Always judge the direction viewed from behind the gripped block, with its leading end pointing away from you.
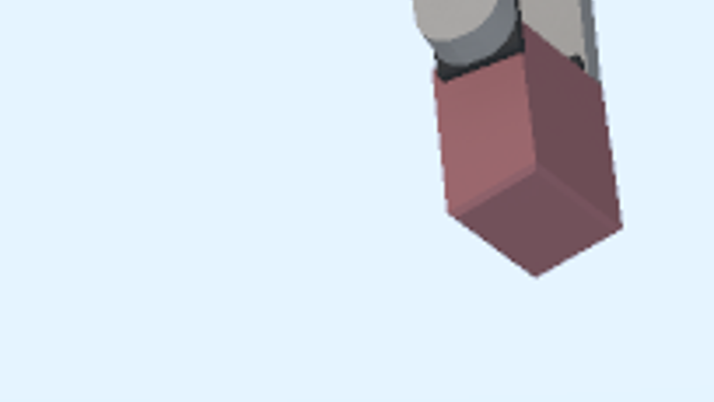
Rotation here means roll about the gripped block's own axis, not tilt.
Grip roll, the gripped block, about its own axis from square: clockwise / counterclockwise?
clockwise
